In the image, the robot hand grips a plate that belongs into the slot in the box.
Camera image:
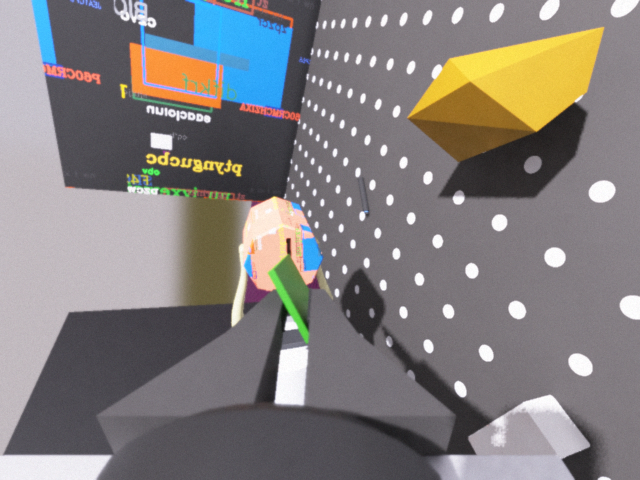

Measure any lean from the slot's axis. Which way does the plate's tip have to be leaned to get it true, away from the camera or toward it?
Toward
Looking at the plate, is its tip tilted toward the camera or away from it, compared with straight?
away
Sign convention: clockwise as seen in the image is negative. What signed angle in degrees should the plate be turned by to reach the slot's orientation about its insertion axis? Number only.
-25.5
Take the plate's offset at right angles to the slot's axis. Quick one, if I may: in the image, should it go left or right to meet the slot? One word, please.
left
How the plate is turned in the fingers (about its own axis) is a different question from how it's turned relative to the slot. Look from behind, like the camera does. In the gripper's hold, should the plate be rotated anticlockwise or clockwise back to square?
It should be rotated clockwise by 28.6 degrees.
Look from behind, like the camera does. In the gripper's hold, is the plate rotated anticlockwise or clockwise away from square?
It's rotated anticlockwise by 28.6 degrees.
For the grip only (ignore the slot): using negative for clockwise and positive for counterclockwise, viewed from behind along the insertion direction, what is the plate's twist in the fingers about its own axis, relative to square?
28.6°
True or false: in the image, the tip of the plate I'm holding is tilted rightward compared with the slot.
True
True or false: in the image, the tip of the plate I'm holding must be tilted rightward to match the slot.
False
